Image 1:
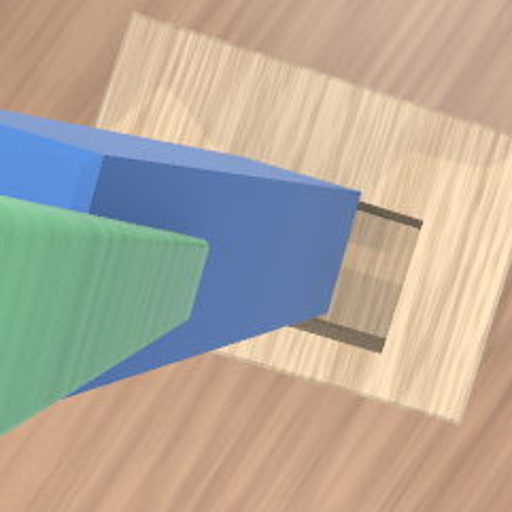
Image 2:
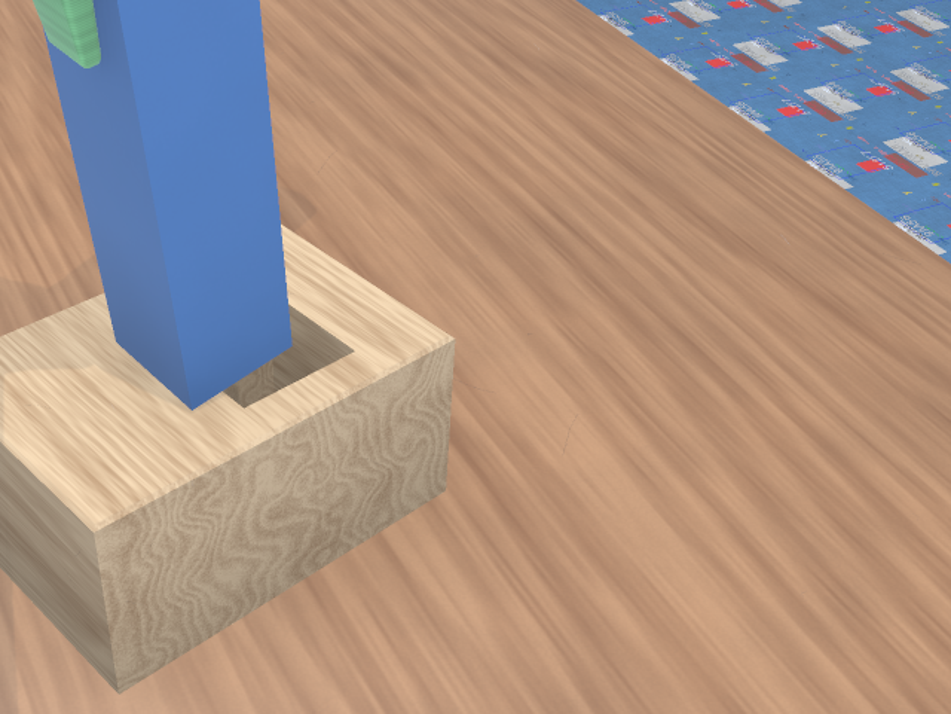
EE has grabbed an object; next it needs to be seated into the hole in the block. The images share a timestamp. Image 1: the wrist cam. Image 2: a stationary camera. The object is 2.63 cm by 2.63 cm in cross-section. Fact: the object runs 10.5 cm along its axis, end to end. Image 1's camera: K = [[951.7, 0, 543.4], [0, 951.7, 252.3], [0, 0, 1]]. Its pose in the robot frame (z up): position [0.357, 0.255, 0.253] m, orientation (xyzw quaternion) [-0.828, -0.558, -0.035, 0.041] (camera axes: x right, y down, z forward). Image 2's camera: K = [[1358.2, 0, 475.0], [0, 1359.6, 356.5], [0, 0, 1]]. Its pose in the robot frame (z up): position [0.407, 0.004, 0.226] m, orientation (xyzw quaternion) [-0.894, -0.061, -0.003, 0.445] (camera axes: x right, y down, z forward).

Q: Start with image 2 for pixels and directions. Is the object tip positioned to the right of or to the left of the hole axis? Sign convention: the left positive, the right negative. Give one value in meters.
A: +0.0111

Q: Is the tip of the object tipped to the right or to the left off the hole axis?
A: right

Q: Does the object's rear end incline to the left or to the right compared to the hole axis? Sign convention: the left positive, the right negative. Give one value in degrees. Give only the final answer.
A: +3

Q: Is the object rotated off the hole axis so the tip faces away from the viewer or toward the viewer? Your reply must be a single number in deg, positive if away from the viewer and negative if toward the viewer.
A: +9

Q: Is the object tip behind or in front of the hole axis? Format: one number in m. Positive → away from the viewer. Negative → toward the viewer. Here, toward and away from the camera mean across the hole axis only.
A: -0.0035

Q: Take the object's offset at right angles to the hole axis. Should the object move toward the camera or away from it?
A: away

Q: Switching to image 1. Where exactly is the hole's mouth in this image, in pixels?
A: (334, 266)

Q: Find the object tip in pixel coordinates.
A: (286, 234)

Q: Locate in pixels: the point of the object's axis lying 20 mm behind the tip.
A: (252, 235)

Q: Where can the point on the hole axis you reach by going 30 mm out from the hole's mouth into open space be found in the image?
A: (316, 264)

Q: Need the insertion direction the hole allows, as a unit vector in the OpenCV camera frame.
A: [-0.10, 0.03, 0.99]

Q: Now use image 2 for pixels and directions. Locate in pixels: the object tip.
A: (205, 348)

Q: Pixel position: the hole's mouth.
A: (257, 346)

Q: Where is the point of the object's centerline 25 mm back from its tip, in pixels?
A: (190, 261)

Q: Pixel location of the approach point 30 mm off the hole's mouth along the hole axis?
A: (252, 228)

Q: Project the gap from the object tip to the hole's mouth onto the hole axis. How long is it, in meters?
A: 0.0030 m

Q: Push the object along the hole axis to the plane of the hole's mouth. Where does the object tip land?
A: (205, 359)

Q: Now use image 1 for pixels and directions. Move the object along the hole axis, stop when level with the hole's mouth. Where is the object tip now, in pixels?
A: (288, 235)

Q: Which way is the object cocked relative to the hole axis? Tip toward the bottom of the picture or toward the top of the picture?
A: up
